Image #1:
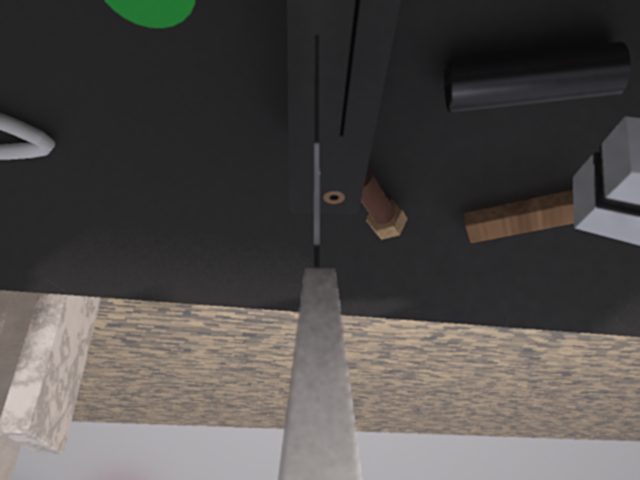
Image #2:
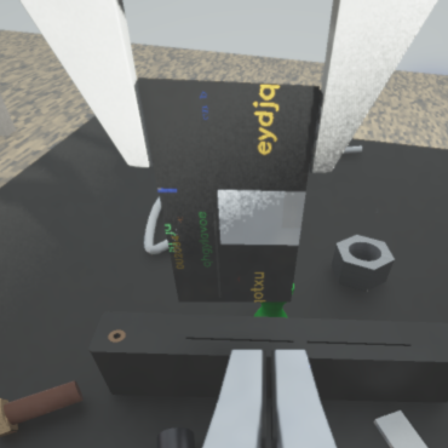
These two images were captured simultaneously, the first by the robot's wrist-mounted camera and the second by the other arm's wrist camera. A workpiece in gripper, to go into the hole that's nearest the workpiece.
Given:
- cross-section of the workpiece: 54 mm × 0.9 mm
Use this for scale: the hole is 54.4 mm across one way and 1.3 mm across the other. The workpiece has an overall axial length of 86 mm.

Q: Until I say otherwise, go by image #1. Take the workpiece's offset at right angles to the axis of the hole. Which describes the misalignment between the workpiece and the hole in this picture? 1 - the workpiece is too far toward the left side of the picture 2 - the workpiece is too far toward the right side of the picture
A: 1
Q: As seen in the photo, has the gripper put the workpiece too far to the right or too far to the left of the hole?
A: It has put it too far to the left.
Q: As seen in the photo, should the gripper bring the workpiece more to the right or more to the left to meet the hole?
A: It should bring it more to the right.
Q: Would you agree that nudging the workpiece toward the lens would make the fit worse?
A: No
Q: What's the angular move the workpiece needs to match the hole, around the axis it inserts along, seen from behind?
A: 3 degrees clockwise
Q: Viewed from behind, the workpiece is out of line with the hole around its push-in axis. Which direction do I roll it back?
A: Clockwise
